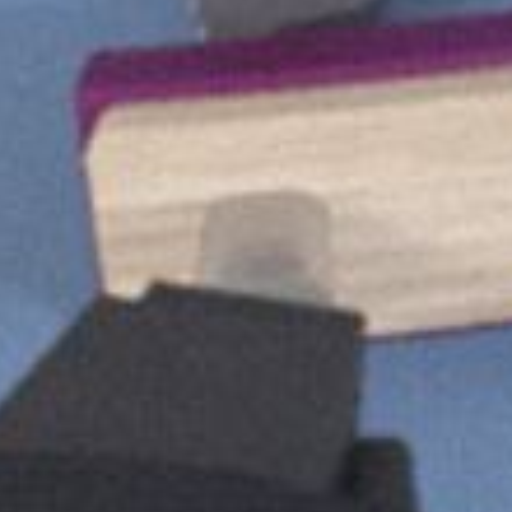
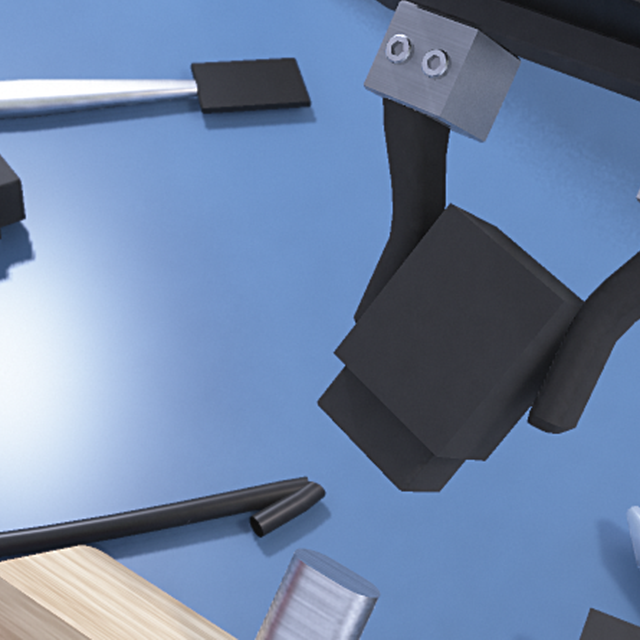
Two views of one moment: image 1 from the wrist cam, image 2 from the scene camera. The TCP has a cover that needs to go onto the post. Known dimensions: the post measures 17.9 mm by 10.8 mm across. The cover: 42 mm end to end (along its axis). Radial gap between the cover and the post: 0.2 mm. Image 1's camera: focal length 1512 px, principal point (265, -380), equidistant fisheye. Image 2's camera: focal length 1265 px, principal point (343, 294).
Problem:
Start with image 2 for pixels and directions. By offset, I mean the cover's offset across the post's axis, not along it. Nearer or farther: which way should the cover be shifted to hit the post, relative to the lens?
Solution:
Farther

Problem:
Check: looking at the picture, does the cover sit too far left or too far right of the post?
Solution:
Too far left

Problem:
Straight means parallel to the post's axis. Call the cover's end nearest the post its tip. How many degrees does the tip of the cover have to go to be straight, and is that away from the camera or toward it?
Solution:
5°, toward the camera

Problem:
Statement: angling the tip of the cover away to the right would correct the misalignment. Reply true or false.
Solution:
true

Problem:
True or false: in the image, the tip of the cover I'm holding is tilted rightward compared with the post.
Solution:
False
